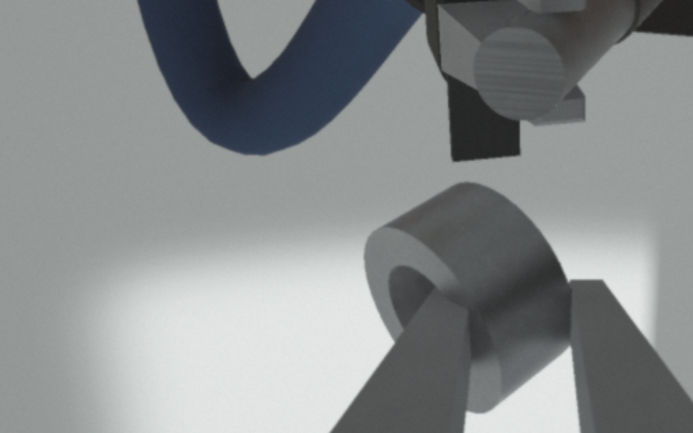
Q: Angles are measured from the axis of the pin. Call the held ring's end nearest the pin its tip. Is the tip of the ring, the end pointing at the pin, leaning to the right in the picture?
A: Yes
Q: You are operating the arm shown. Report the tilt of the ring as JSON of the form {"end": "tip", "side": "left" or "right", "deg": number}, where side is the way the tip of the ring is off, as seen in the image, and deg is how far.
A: {"end": "tip", "side": "right", "deg": 27}
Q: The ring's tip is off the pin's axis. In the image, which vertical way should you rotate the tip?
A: Down
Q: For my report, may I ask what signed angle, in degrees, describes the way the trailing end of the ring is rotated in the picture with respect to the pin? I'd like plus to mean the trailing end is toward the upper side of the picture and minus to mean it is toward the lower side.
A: -10°
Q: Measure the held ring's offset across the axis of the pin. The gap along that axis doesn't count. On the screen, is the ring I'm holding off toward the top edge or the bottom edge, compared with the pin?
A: bottom
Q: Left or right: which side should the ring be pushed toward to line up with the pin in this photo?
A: left
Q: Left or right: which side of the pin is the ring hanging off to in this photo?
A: right
